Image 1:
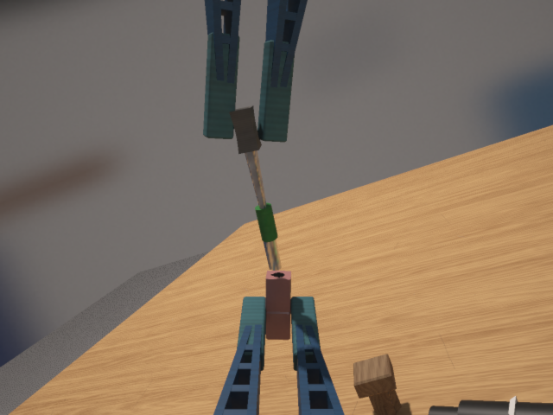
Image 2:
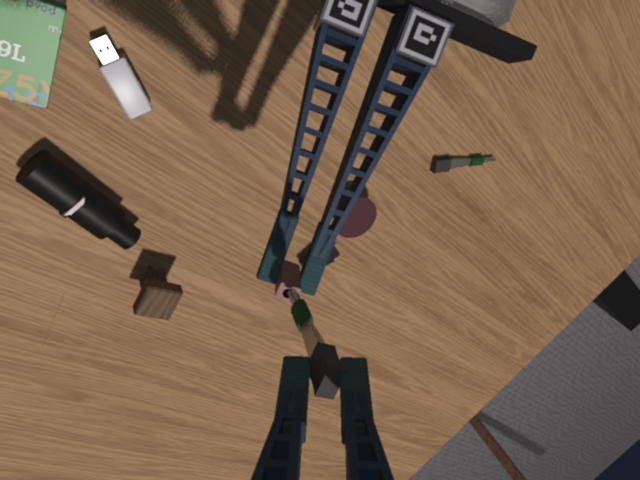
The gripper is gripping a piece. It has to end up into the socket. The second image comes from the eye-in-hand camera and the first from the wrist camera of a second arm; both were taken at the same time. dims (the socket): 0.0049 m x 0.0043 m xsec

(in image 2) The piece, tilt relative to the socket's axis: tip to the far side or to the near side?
Near side
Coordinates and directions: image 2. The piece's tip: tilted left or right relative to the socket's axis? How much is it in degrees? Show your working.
Tip at (292, 292)
50 mm back along its center line: (326, 372)
If it were straight, that would be at (293, 369)
The difference has a component of 32.4 px right
At about 3.26 px/mm, that's 32.4 / 3.26 = 9.9 mm
Its back end leans asin(9.9 / 50) = 11° that way, so its tip points left
So: Left, 11°
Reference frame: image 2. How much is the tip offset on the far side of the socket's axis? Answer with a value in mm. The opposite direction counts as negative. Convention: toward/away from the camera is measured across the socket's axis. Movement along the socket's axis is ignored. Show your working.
Image 2: tip at (292, 292), socket at (287, 293)
Image 1: tip at (276, 268), socket at (278, 274)
Let g be the gap along the axis, d the offset away from image 2's camera, and s the offset to the right in image 2
s ≈ 1.7 mm
In image 2 it looks -0.4 mm out along the axis: 0.47 g + 0.88 d - 0.01 s = -0.4
In image 1 it looks 2.3 mm out along the axis: 0.92 g + 0.37 d - 0.14 s = 2.3
Solving: g = 3.7 mm, d = -2.4 mm
So: -2.4
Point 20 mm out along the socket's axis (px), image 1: (278, 220)
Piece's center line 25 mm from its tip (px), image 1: (261, 200)
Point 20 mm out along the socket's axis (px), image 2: (288, 319)
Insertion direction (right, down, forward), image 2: [-0.07, -0.36, 0.93]
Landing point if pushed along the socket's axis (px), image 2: (291, 288)
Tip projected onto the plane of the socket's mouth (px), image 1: (276, 278)
